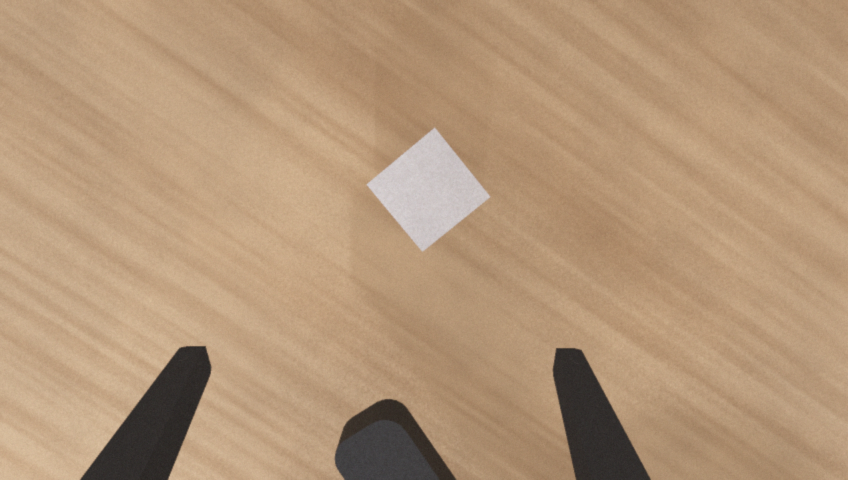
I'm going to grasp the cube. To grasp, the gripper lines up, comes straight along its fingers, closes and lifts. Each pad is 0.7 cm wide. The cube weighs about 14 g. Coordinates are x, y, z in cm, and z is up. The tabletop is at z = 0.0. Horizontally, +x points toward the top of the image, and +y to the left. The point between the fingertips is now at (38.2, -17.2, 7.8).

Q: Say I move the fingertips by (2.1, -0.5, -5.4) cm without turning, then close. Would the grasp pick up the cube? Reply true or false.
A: false

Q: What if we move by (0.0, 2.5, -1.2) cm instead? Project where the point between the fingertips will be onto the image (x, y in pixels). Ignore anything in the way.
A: (274, 340)

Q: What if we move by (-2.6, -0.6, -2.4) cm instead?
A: (415, 425)

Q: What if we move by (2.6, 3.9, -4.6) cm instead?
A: (253, 207)
